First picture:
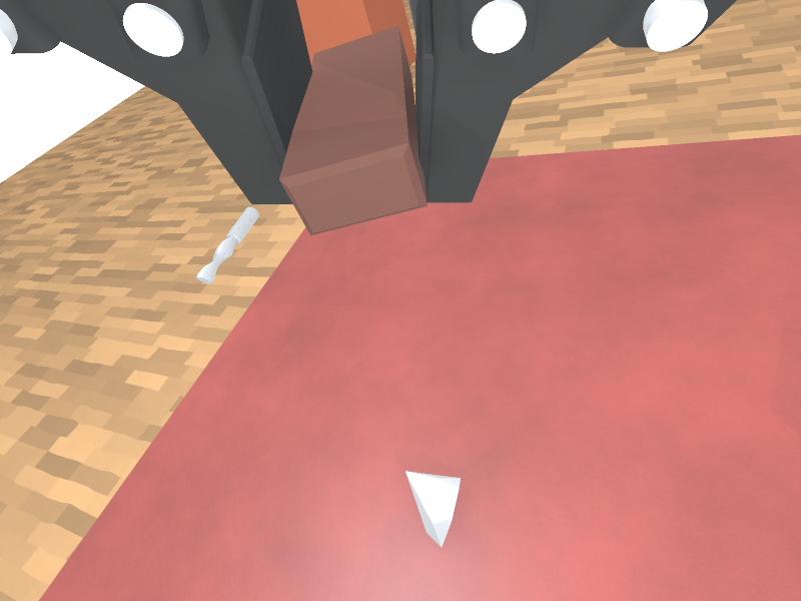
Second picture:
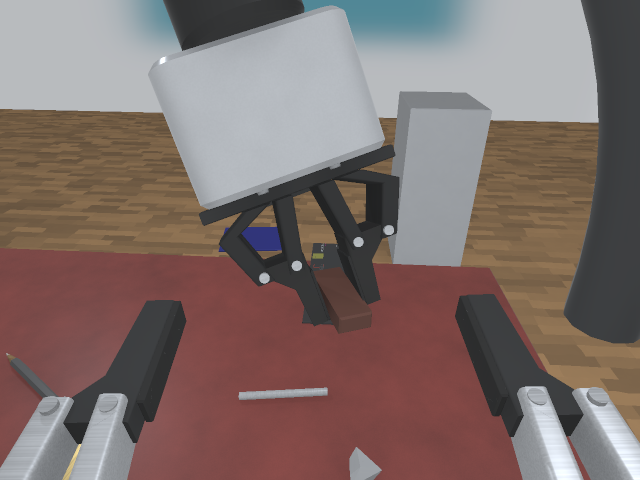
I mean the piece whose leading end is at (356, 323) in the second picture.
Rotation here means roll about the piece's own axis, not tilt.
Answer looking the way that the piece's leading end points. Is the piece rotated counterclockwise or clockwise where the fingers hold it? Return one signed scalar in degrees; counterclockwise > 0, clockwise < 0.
15

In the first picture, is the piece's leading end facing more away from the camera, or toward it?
away

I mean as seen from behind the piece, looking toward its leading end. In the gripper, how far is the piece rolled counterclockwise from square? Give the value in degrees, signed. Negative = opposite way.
15

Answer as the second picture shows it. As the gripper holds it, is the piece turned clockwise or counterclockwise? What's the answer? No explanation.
clockwise

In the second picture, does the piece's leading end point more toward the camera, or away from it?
toward

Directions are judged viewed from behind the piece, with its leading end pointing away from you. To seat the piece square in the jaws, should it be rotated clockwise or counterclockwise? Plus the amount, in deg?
clockwise, 15°
